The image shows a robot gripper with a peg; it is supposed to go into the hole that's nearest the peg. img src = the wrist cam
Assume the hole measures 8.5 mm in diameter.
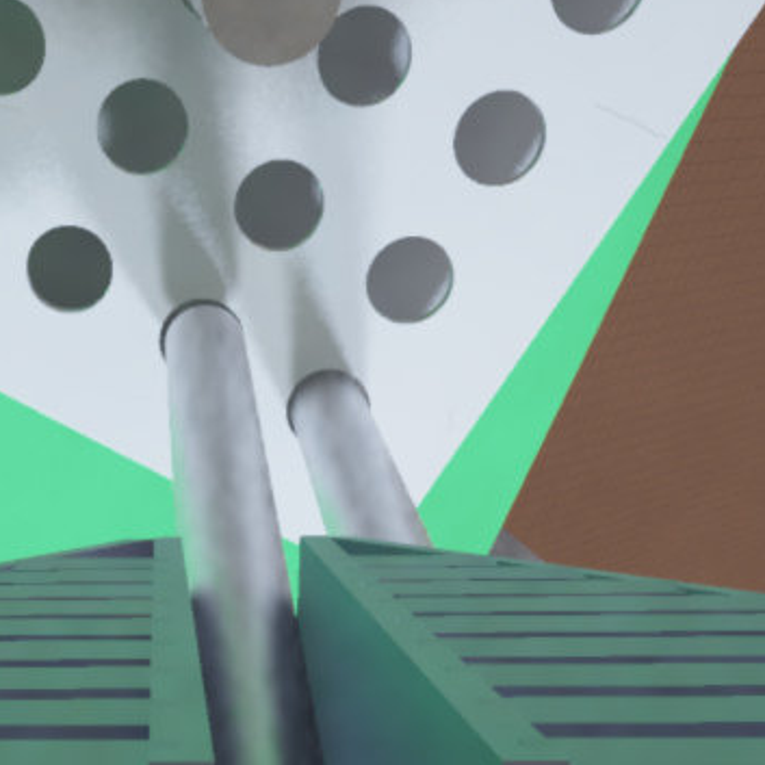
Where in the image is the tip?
[204, 343]
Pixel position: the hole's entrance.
[201, 341]
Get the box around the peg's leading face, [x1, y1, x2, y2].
[165, 305, 244, 380]
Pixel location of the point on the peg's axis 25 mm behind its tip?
[219, 463]
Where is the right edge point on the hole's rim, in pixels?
[244, 341]
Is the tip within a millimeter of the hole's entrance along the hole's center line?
no
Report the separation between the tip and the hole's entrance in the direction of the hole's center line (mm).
6.9
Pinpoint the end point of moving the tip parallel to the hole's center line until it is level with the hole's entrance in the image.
[202, 324]
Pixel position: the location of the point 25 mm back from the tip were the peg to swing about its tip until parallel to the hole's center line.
[217, 430]
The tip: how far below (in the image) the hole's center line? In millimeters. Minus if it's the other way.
-1.6
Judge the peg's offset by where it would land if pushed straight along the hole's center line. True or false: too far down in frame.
False
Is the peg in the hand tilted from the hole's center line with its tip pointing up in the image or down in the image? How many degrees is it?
6° up
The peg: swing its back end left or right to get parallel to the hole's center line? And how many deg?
1° left
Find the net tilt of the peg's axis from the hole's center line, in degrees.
6
